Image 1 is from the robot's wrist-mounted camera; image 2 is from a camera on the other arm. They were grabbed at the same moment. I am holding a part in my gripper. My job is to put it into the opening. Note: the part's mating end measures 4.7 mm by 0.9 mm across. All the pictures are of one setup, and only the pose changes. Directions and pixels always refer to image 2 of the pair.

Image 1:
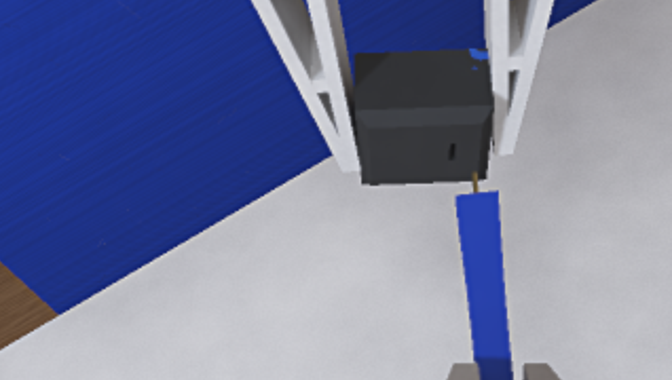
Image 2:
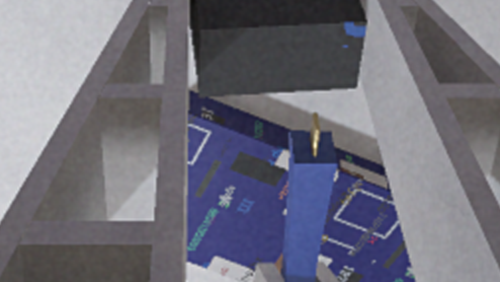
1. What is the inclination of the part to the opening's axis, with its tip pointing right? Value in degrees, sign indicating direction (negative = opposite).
-1
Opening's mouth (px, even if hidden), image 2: [298, 61]
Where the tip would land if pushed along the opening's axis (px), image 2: [322, 77]

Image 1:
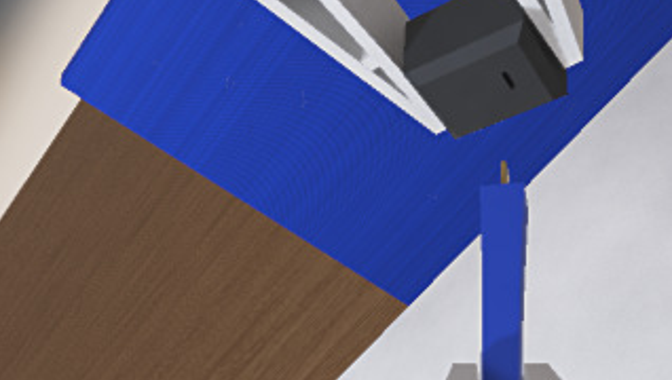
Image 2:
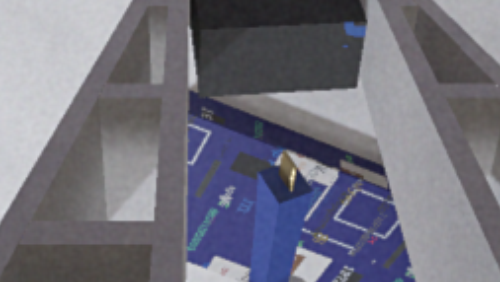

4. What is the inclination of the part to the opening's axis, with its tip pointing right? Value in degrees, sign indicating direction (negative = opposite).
2
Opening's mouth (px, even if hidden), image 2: [298, 61]
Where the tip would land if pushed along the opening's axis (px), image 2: [300, 69]

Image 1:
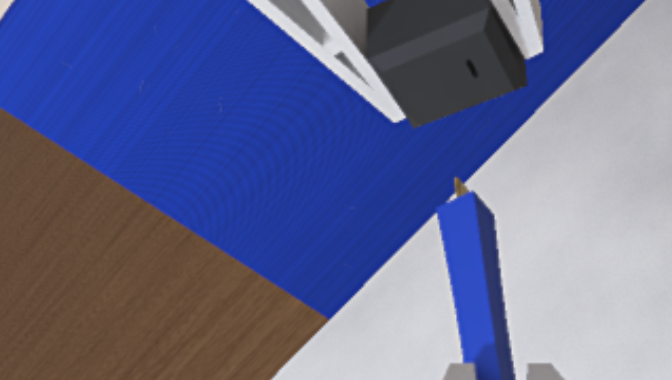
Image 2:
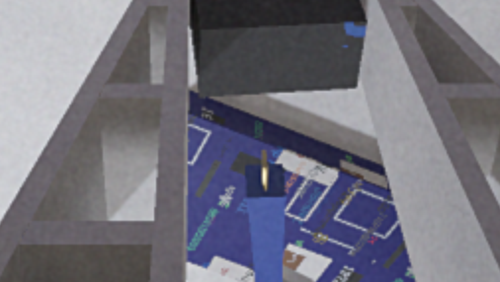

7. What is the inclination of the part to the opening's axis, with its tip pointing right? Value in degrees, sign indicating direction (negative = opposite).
-5
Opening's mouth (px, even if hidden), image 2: [298, 61]
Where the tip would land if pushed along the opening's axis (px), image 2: [273, 58]

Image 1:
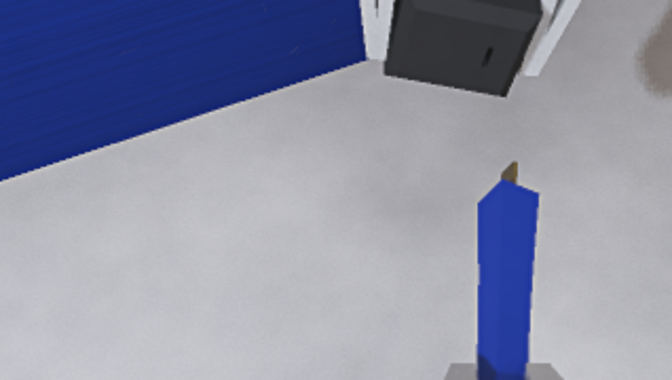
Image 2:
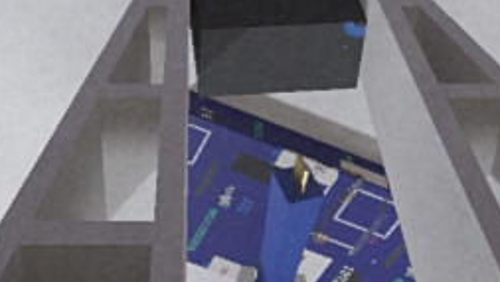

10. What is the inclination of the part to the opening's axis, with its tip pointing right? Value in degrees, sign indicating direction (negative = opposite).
4
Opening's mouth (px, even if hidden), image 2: [298, 61]
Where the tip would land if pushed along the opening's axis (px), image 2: [316, 60]
